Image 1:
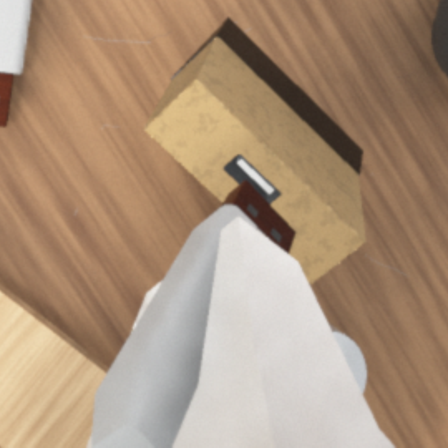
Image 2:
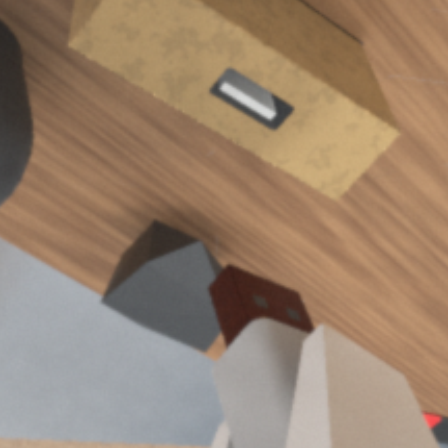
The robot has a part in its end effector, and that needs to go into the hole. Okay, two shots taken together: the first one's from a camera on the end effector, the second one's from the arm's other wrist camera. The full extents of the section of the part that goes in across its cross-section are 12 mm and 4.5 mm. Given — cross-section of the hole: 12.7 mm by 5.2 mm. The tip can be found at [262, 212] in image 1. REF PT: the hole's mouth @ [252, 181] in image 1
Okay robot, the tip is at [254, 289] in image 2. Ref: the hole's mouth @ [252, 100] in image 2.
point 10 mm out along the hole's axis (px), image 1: [247, 205]
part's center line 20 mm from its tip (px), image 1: [230, 284]
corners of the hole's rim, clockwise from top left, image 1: [221, 168], [239, 152], [282, 194], [264, 208]
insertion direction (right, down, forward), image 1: [0.09, -0.30, 0.95]
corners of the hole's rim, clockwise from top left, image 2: [228, 65], [296, 108], [274, 132], [207, 91]
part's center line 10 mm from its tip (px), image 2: [275, 346]
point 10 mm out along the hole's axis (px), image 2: [260, 137]
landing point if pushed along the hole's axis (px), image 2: [233, 158]
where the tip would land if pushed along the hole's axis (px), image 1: [272, 138]
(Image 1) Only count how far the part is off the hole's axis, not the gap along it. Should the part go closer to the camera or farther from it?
Farther
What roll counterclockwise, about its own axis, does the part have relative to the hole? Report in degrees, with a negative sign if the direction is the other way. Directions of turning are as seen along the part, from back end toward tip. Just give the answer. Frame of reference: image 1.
0
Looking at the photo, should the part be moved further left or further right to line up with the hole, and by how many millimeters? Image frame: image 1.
Further left, 2.7 mm
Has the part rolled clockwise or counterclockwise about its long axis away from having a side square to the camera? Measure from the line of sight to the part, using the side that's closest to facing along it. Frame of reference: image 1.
clockwise
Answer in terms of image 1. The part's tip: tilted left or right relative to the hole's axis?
right
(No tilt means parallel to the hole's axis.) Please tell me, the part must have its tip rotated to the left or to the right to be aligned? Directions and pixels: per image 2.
To the right.
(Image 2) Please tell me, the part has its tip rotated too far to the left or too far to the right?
Too far to the left.
